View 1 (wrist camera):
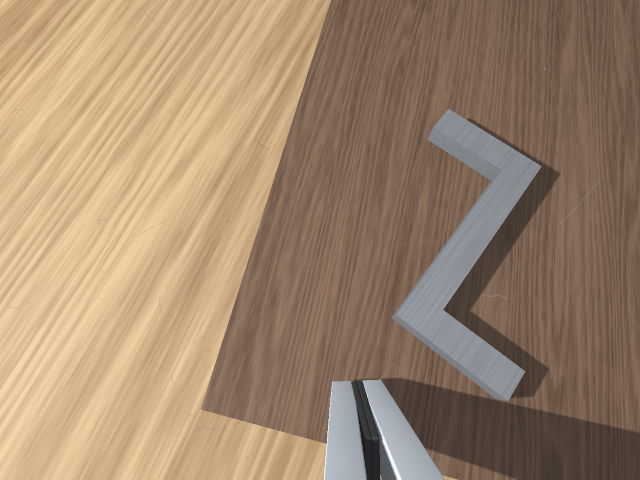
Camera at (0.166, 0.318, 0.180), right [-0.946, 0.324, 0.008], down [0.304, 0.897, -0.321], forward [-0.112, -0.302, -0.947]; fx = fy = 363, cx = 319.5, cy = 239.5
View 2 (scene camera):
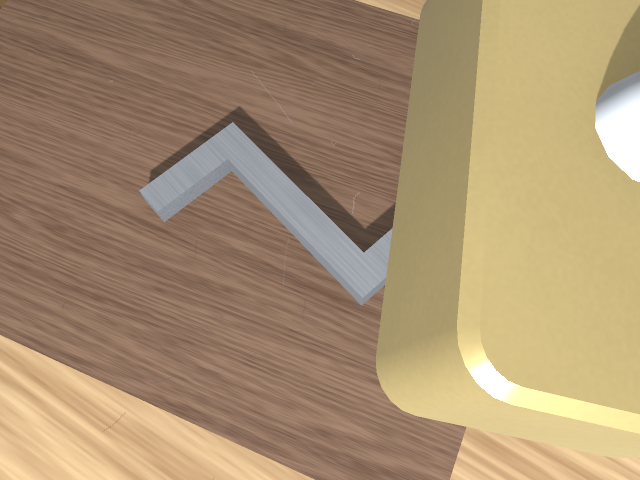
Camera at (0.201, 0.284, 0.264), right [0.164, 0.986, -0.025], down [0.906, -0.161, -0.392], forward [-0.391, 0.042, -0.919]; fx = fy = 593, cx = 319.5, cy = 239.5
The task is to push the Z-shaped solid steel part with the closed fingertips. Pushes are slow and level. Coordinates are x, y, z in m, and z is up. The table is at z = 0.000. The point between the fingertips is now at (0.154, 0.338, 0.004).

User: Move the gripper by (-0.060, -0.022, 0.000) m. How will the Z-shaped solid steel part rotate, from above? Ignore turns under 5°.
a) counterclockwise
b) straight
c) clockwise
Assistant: a
